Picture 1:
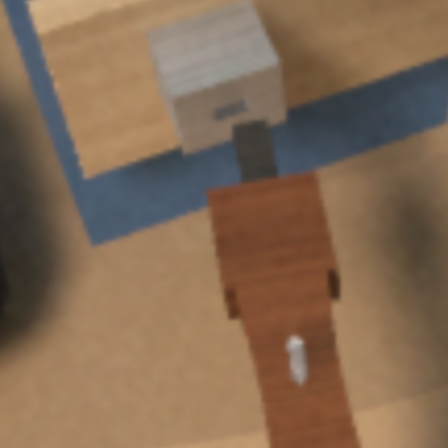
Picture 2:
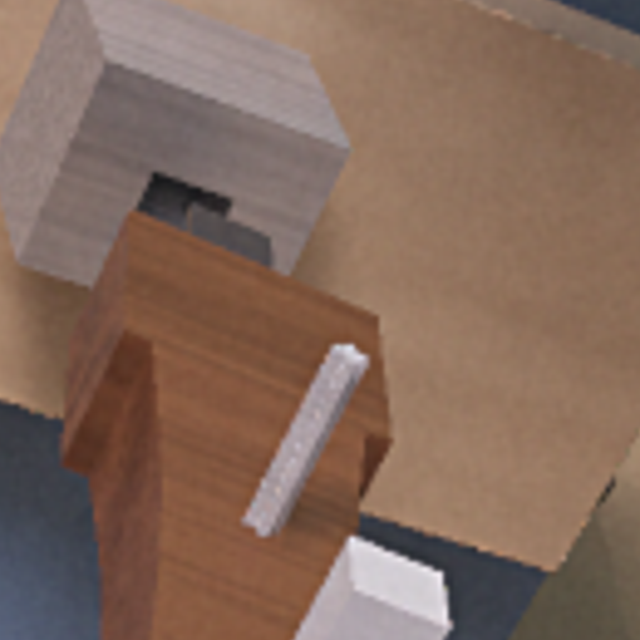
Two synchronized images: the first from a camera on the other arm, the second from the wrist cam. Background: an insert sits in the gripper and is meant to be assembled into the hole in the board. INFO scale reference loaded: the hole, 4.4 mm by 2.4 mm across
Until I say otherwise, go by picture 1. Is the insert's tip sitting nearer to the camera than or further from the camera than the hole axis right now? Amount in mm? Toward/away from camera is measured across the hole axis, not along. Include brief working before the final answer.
Picture 1: leading end at (249, 127), hole at (231, 110)
Picture 2: leading end at (221, 238), hole at (184, 206)
Let g be the gap along the axis, d the offset away from picture 1's camera, and s the offset to the right in picture 1
s ≈ 1.1 mm
In picture 1 it looks 2.6 mm out along the axis: 0.8 g + 0.6 d = 2.6
In picture 2 it looks 1.2 mm across the axis (right is positive): -0.55 d + 0.83 s = 1.2
Solving: g = 3.6 mm, d = -0.5 mm
Final answer: 0.5 mm nearer

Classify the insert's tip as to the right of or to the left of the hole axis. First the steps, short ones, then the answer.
Leading end at (249, 127), hole at (231, 110)
Gap along the axis ≈ 3.6 mm
Pushed straight in, it lands at (239, 104)
Its miss has a component of 9.4 px to the right
Scale that way ≈ 8.54 px/mm
Offset = 9.4 / 8.54 = 1.1 mm
Final answer: right

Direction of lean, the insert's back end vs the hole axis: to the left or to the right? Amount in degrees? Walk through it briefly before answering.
Leading end at (249, 127)
30 mm back along its center line: (295, 358)
If it were straight, that would be at (349, 343)
The difference has a component of 55.0 px to the left
At about 9.83 px/mm, that's 55.0 / 9.83 = 5.6 mm
Its back end leans asin(5.6 / 30) = 11° that way, so its leading end points to the right
Final answer: 11 degrees left

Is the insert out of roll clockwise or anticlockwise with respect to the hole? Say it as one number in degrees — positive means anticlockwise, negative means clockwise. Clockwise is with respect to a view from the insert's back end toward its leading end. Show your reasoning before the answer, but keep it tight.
Across its leading end, its midline runs from (231, 130) to (267, 123)
Matched to the hole, that would run from (231, 130) to (267, 123)
So it's rolled about 0°
Final answer: 0

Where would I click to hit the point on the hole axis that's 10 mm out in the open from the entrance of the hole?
(260, 174)

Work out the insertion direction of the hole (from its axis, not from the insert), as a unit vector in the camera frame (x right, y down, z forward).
[-0.38, -0.72, 0.58]

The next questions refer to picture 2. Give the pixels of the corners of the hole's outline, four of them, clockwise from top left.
(153, 171), (235, 199), (214, 241), (133, 213)

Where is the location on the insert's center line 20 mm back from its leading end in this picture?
(225, 427)

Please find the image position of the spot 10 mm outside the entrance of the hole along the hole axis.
(221, 307)

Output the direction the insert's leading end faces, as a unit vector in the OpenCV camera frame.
[-0.02, -0.60, 0.80]

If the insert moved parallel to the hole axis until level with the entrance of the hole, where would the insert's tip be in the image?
(208, 202)

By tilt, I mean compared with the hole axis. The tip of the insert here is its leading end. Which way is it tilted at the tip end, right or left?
right

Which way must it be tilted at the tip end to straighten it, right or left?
left
